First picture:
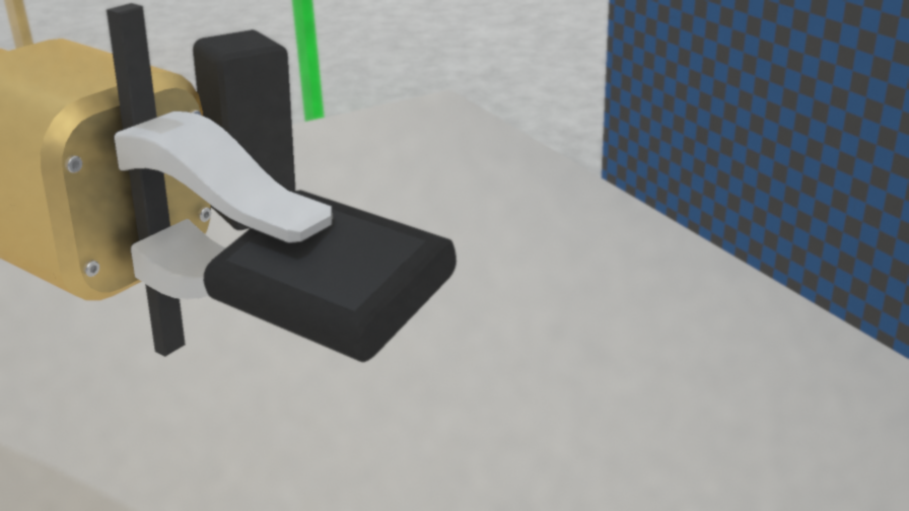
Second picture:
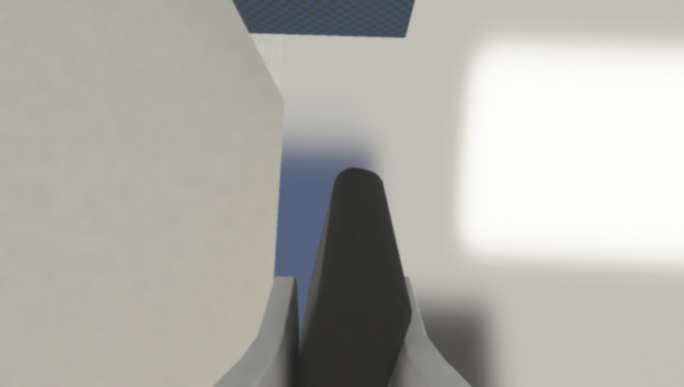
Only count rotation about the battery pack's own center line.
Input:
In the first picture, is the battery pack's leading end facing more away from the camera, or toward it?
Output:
toward

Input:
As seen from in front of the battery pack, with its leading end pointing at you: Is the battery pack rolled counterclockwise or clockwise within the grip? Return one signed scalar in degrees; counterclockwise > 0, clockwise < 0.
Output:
13.1
